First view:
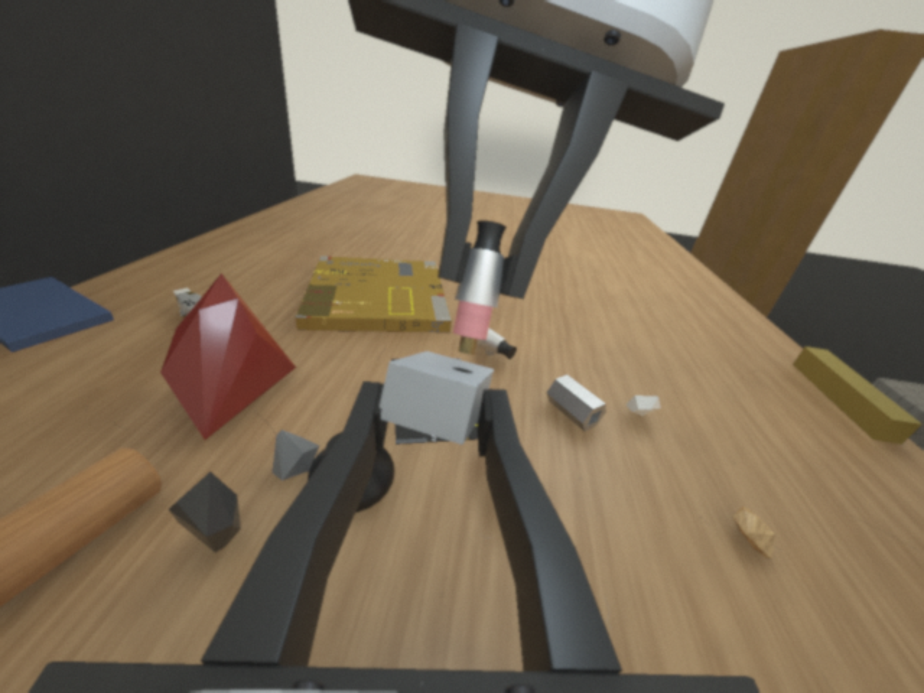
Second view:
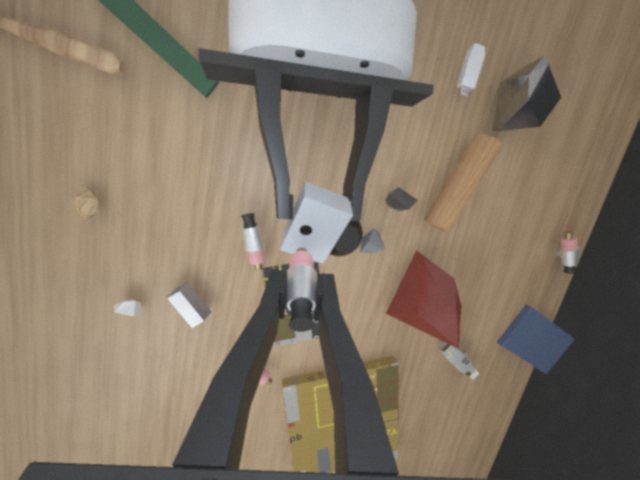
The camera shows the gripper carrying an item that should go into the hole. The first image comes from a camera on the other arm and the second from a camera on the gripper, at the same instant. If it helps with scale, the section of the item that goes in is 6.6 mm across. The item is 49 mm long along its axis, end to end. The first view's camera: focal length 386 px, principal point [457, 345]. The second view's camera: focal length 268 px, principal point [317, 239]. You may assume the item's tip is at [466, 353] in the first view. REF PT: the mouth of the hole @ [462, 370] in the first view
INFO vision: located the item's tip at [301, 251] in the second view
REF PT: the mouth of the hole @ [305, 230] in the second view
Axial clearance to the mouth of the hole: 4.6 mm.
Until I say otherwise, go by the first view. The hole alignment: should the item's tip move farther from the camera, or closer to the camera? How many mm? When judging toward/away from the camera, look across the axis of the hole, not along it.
closer, 12.4 mm
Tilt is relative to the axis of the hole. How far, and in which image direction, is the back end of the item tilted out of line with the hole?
2° to the left
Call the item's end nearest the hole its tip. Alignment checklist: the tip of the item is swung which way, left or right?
right
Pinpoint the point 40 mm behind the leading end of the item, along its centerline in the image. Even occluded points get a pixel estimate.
[486, 249]
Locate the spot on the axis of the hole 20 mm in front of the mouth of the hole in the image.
[475, 315]
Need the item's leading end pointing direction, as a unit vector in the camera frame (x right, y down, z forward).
[-0.19, 0.98, 0.10]
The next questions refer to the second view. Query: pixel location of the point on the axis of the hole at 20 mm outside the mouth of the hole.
[304, 253]
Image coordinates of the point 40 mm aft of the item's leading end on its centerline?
[301, 307]
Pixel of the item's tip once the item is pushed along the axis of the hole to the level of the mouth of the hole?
[301, 246]
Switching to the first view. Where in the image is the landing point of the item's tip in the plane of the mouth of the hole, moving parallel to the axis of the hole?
[463, 364]
